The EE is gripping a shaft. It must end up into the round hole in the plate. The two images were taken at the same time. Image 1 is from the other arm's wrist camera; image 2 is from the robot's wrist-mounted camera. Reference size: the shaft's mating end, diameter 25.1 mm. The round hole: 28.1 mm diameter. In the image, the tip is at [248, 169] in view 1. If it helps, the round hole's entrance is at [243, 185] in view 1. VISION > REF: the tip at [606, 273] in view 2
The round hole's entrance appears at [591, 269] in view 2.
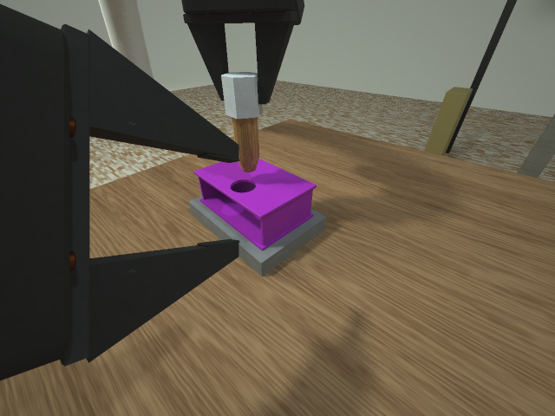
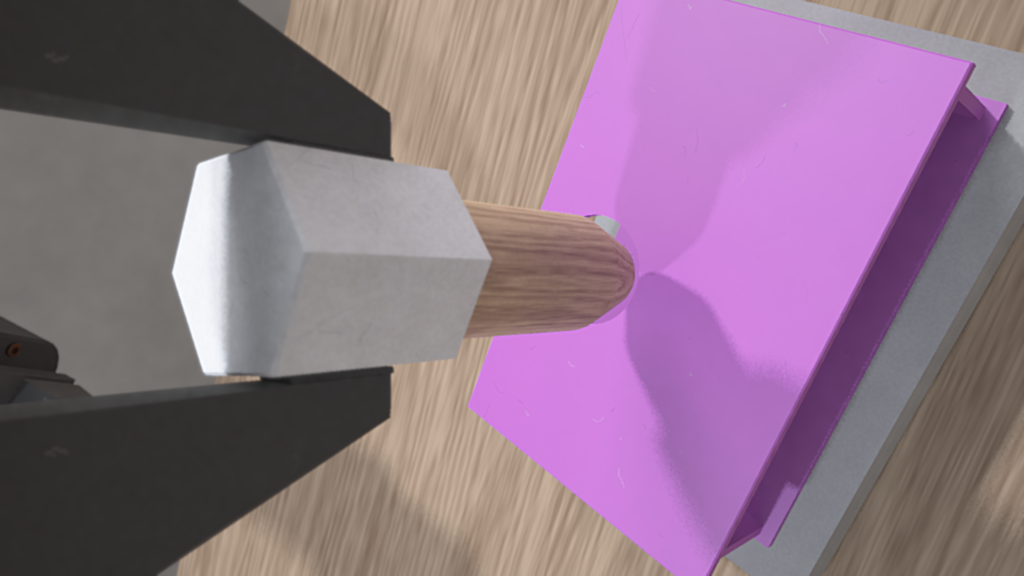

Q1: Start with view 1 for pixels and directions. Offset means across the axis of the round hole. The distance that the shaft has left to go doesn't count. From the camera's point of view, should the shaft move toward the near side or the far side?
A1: Toward the near side.

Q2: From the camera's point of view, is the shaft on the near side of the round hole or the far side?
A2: The far side.

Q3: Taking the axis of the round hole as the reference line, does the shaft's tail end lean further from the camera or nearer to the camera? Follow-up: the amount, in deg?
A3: 0 degrees
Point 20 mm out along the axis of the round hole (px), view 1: [241, 169]
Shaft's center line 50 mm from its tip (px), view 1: [245, 123]
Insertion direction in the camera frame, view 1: [0.00, 0.81, 0.59]
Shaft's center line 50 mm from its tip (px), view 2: [451, 269]
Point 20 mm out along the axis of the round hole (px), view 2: [543, 267]
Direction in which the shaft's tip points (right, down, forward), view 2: [0.65, 0.00, 0.76]
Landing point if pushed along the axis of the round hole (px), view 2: [638, 274]
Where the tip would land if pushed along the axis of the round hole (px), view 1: [249, 180]

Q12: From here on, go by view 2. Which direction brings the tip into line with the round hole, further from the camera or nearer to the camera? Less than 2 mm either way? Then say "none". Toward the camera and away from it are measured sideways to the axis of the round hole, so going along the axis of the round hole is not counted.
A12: Further

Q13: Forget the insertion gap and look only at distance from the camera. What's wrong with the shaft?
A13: Too close to the camera.
